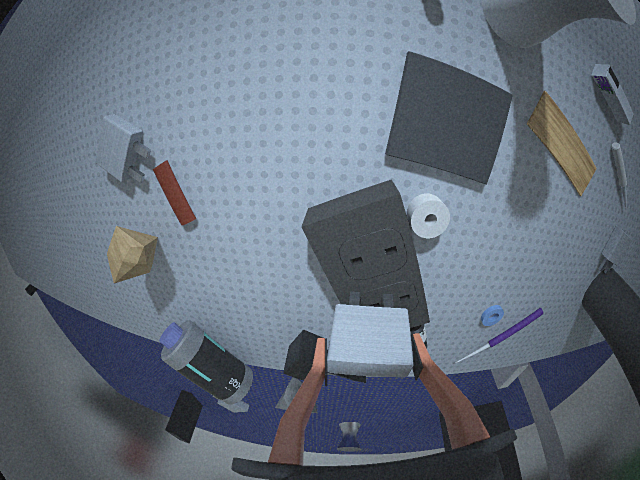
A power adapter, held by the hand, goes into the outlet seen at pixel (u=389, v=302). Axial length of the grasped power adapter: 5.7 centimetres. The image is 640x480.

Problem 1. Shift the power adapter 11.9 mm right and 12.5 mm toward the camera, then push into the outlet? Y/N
No. That move goes the wrong way. Swing the power adapter's tail end 4° right, pivoting on its leading end. Twist it 22° counterclockwise, as seen from its tail end. Shift the power adapter 11.9 mm right and 12.5 mm away from the camera. Then guide it straight in.
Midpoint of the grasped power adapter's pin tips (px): (371, 294)
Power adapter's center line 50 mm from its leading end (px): (369, 359)
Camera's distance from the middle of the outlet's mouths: 17.7 cm
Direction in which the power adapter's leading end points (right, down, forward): [0.14, -0.55, 0.82]
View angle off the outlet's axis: 45°
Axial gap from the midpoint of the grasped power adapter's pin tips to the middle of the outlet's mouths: 2.5 mm
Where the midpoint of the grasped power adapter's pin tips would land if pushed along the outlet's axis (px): (371, 292)
